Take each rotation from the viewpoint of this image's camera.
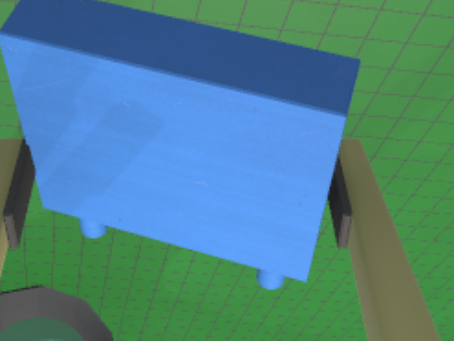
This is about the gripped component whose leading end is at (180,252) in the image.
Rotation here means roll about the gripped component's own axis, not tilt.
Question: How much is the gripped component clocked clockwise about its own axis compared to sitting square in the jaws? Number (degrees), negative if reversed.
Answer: 18
